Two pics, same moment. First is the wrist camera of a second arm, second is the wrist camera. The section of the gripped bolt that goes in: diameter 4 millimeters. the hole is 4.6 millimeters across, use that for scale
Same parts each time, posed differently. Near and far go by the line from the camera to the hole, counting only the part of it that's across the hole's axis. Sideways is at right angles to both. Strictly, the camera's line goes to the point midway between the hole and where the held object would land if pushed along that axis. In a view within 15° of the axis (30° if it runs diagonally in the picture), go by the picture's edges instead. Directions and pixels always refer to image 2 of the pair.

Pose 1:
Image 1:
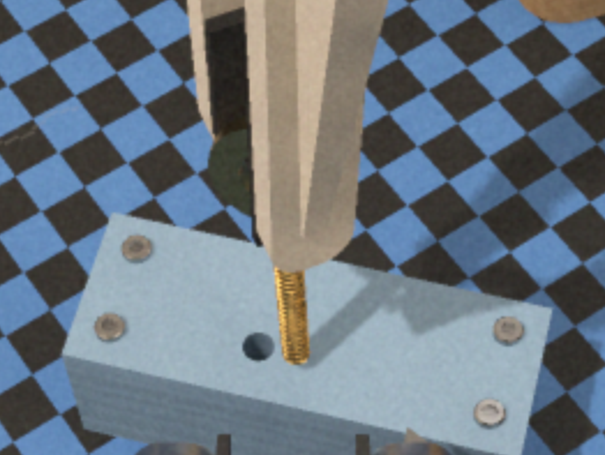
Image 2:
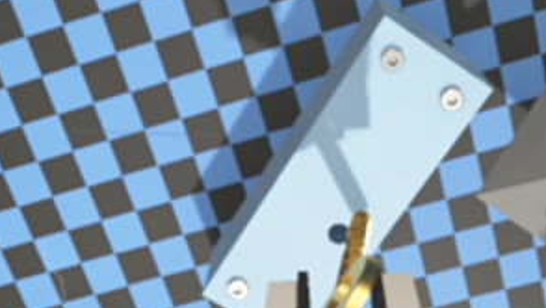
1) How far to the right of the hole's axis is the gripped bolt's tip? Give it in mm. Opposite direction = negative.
4.7

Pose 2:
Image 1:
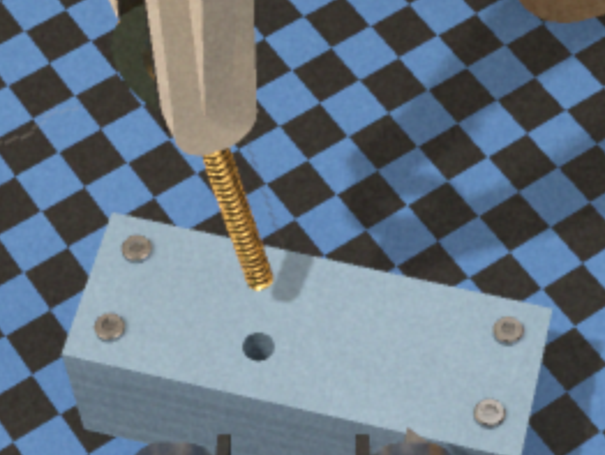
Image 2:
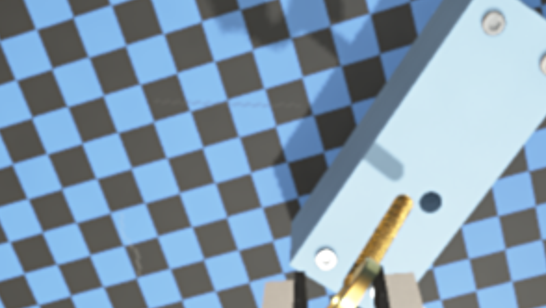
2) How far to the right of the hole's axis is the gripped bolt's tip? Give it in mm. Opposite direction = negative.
-4.9
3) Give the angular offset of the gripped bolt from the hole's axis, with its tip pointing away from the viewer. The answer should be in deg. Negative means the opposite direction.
-1

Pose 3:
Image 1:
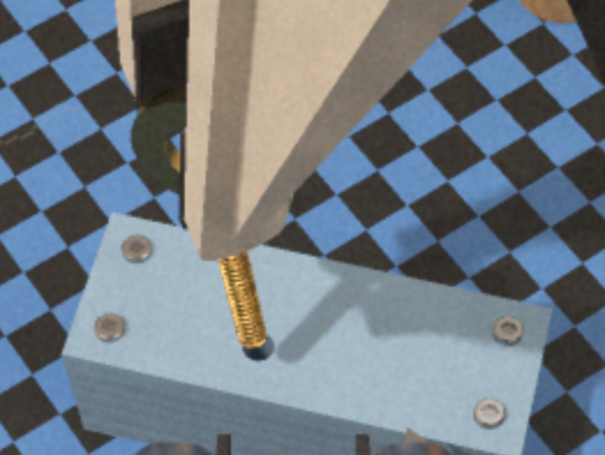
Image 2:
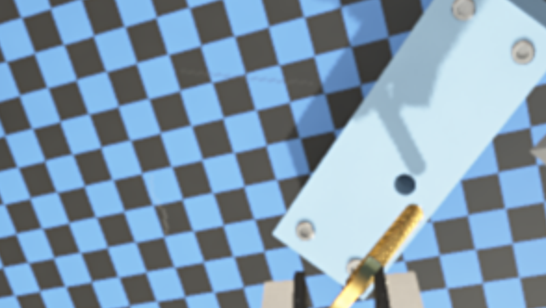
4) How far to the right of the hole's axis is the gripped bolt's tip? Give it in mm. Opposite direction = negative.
4.2
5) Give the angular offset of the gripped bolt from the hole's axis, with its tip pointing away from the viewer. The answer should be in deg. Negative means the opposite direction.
-7

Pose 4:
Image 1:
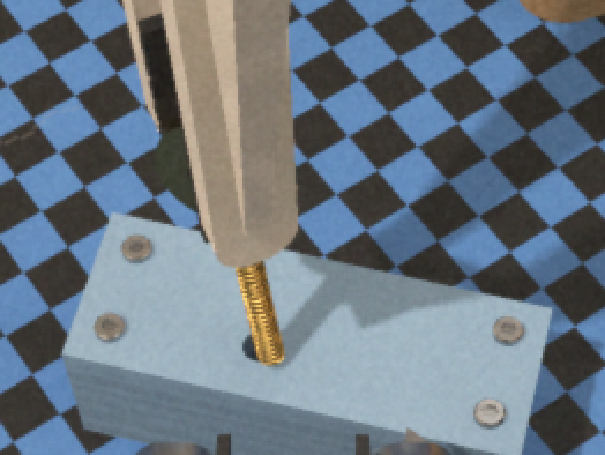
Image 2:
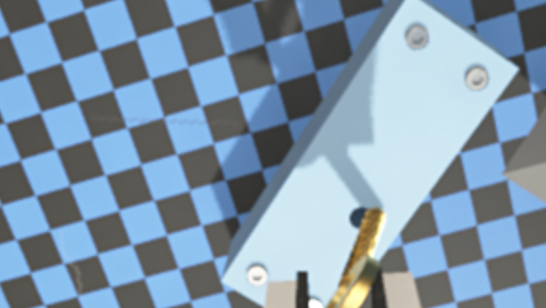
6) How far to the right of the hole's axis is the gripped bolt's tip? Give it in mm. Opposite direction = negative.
2.9
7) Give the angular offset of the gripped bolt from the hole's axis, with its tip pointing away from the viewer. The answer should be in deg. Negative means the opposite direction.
-3

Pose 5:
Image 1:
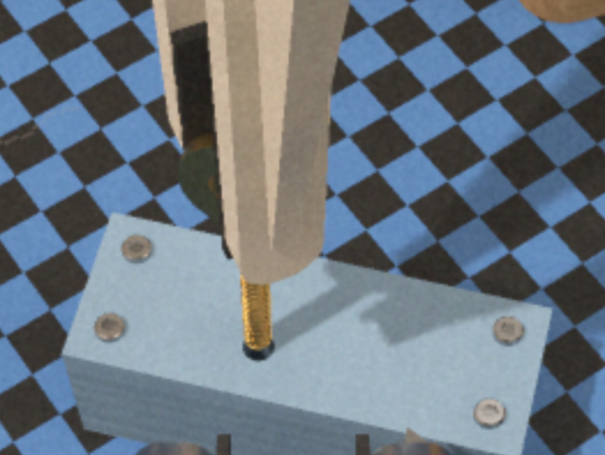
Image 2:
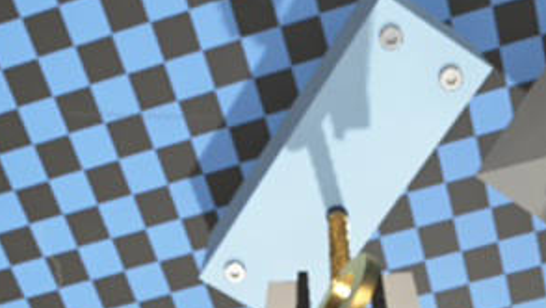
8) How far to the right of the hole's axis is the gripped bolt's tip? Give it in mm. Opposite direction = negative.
0.0
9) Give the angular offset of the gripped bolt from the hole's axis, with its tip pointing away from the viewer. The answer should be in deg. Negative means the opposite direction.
0
